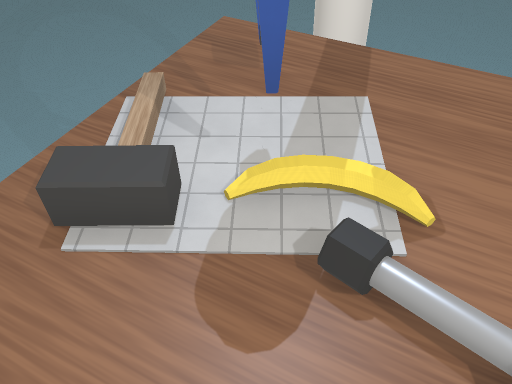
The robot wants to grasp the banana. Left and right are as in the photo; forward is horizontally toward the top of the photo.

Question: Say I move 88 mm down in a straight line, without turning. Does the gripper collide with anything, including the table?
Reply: Yes.
